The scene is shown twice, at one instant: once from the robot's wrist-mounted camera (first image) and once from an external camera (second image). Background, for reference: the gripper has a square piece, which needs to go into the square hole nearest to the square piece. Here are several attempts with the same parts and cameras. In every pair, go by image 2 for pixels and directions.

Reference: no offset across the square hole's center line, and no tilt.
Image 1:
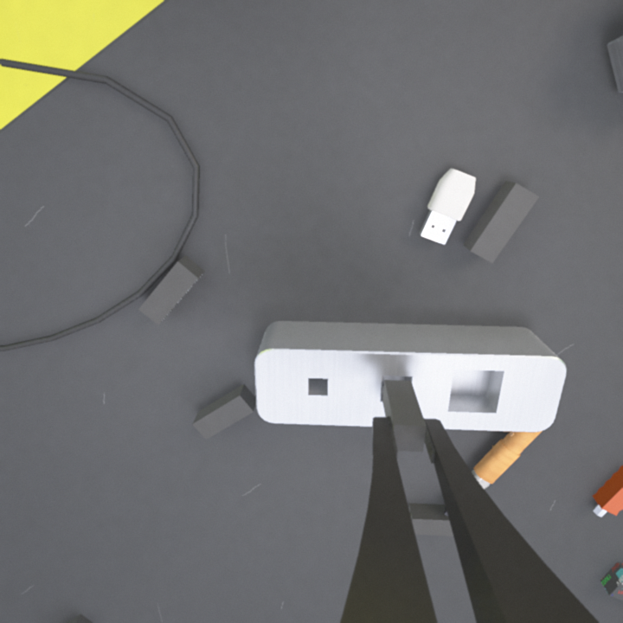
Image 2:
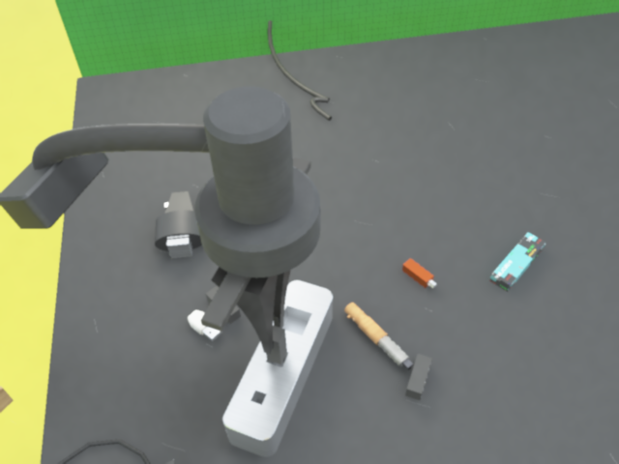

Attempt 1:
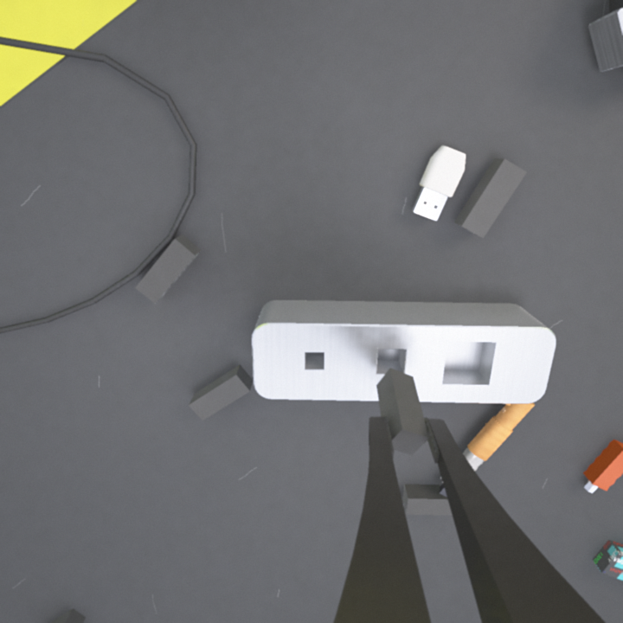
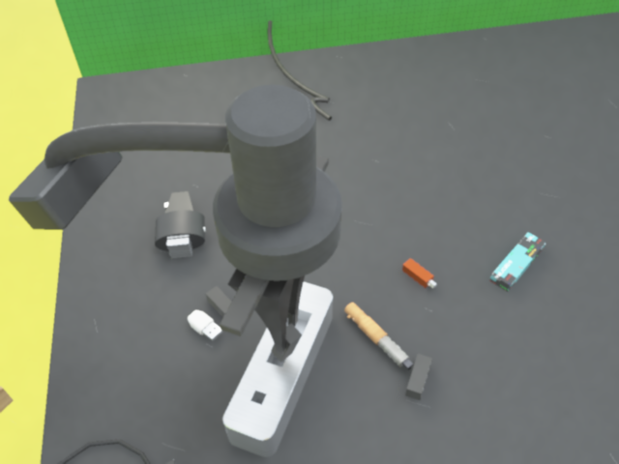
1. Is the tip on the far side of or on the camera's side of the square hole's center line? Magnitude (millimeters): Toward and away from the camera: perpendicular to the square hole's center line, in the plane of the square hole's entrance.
camera's side, 1.8 mm

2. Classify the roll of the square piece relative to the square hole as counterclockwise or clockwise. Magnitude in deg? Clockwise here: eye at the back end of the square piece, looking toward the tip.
clockwise, 25°

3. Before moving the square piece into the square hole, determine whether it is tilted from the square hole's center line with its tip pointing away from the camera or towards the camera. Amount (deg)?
away, 7°

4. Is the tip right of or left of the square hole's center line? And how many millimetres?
right, 3.6 mm

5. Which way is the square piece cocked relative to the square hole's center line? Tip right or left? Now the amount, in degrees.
left, 14°

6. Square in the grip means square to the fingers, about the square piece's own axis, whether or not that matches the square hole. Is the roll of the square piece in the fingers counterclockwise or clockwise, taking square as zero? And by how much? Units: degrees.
clockwise, 26°
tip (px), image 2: (281, 352)
